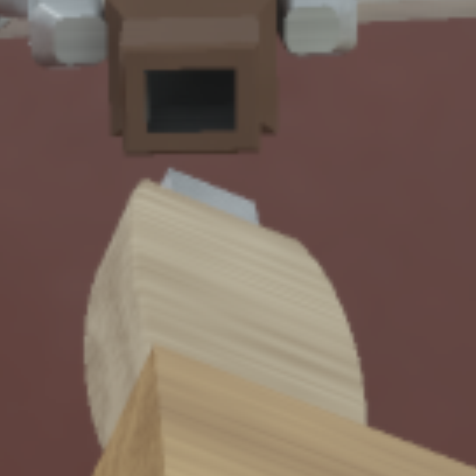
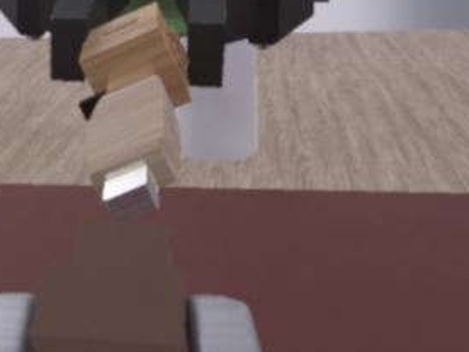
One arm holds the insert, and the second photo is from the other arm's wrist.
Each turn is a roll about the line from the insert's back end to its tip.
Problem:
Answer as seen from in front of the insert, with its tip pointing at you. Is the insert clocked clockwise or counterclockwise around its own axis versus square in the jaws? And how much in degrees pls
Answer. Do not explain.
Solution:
25° counterclockwise
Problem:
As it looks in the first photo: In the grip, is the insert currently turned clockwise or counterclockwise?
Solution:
clockwise
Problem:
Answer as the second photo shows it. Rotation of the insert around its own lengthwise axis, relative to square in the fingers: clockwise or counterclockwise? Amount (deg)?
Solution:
25° counterclockwise
